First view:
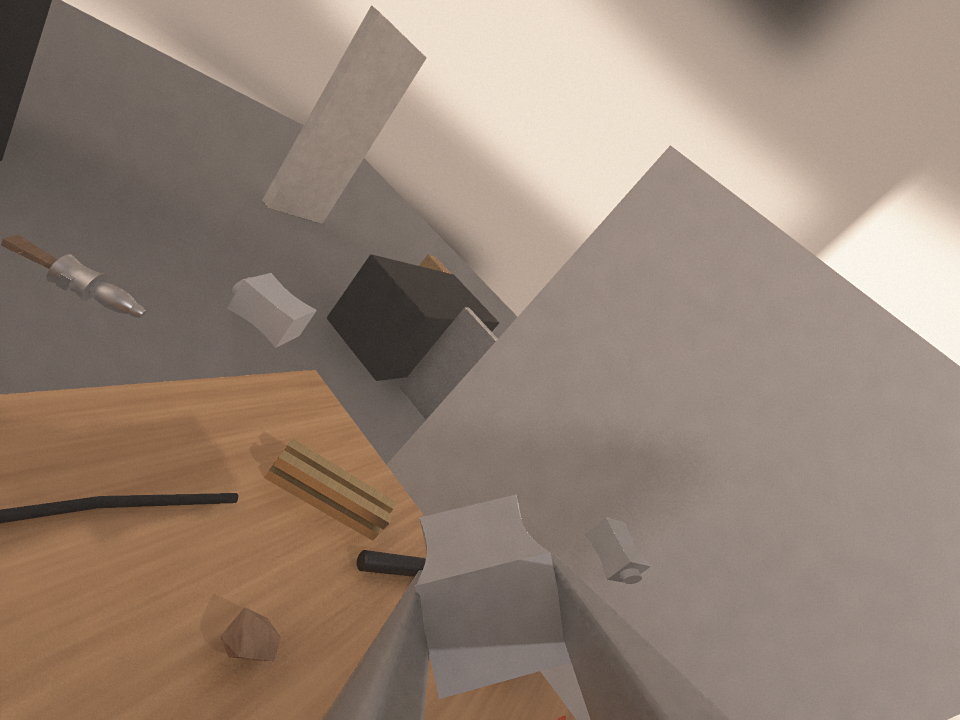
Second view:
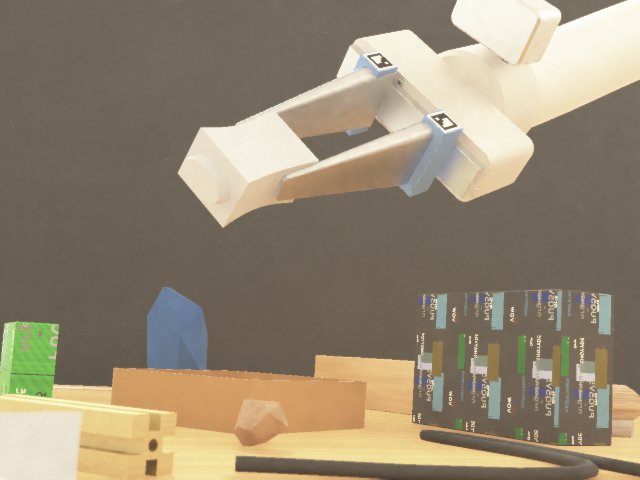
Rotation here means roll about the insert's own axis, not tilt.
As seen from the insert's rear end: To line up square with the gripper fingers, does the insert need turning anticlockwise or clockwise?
clockwise

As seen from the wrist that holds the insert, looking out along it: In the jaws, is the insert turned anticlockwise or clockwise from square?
anticlockwise

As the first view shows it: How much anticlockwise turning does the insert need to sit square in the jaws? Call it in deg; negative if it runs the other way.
-4.8
